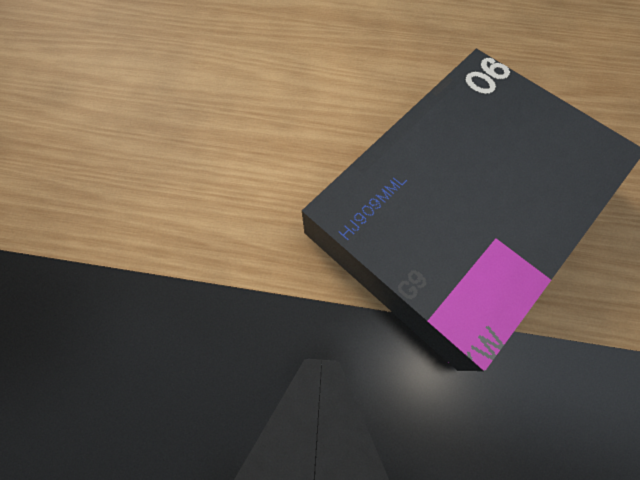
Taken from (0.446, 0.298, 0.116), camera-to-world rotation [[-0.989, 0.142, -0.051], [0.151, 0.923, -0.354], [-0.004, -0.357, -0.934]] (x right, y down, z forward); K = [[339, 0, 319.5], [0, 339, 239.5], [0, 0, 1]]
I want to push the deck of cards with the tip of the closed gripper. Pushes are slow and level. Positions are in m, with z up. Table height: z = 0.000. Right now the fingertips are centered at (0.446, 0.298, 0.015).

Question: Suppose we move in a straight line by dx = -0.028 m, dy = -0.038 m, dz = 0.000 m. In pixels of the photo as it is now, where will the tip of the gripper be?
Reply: (388, 230)

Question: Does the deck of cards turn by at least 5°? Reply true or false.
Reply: true

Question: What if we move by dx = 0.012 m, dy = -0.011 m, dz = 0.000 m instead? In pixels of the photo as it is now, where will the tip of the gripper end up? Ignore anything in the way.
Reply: (274, 333)

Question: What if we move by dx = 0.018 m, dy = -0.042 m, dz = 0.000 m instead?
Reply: (245, 237)
